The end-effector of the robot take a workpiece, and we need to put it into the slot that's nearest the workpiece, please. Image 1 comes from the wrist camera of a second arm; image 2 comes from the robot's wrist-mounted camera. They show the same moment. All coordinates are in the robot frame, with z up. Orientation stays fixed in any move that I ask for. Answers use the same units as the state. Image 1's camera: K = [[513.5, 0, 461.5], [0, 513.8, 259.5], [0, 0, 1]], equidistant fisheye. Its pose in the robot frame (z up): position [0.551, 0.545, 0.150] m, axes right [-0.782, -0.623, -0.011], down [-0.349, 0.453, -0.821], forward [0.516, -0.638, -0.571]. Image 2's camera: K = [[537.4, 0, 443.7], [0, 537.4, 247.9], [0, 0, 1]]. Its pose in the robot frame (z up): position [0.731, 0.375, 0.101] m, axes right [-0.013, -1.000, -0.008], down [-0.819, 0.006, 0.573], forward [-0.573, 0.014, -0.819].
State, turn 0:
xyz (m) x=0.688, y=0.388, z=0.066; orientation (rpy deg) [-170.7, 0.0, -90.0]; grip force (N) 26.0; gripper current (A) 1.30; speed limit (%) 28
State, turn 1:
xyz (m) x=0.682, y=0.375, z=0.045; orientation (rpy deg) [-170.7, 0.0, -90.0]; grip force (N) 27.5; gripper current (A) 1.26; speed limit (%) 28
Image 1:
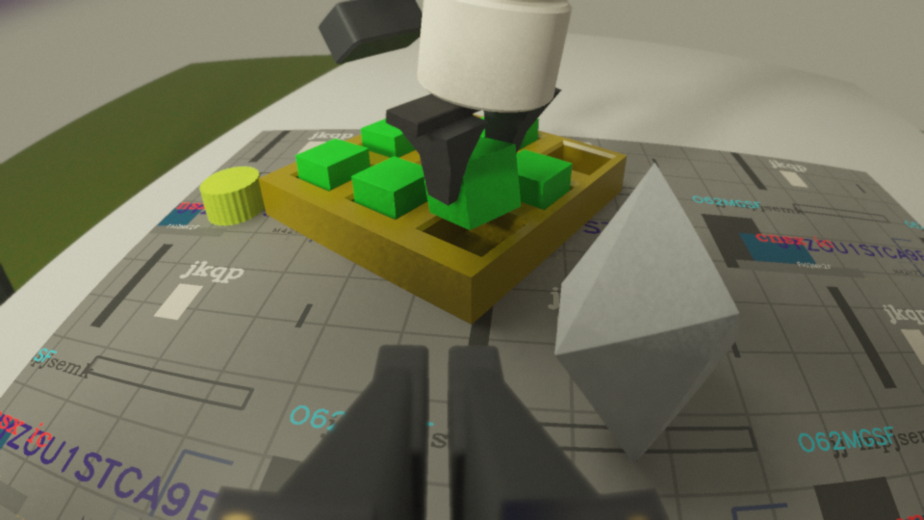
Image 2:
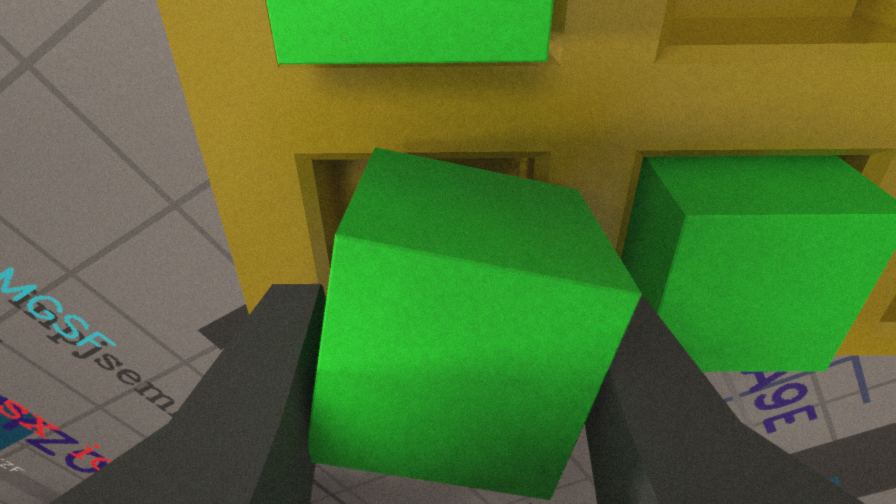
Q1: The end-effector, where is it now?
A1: x=0.682, y=0.375, z=0.045
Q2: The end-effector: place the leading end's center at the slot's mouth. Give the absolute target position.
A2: x=0.679, y=0.380, z=0.040
